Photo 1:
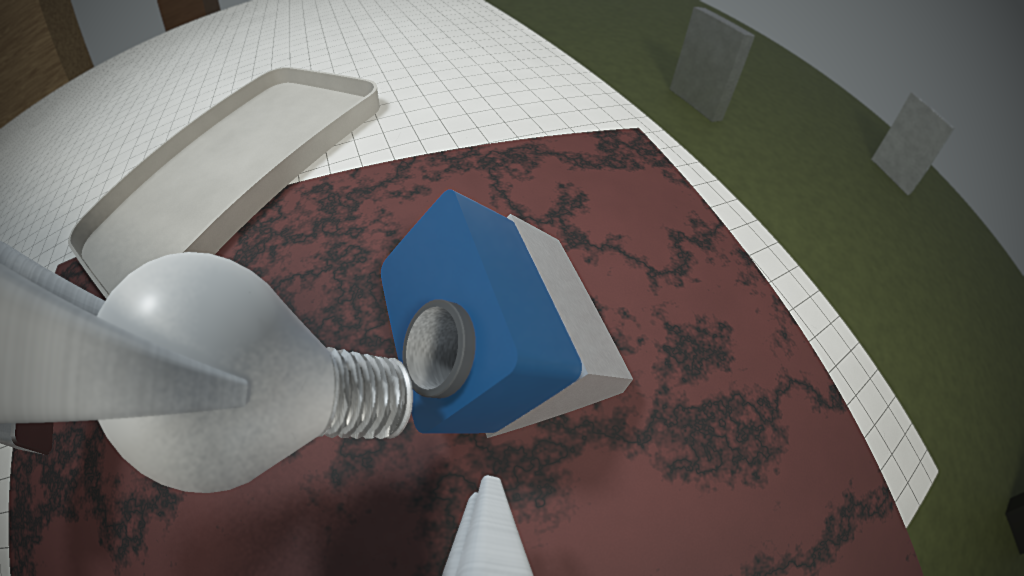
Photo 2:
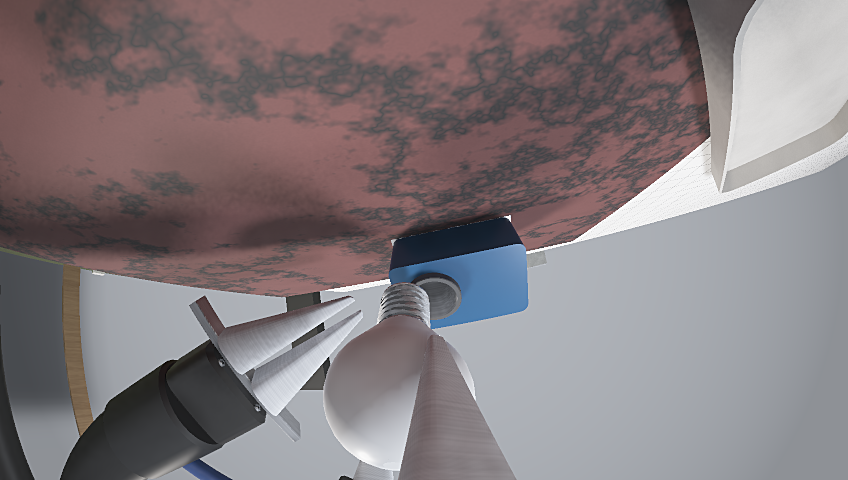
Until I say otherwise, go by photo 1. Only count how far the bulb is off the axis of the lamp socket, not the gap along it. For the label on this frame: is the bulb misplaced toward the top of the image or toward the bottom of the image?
Bottom

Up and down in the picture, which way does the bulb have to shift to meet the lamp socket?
Up

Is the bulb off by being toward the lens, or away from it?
Away from the lens, 3 mm.

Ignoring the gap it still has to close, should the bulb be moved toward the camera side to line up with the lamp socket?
Yes

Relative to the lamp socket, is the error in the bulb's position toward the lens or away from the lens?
Away from the lens
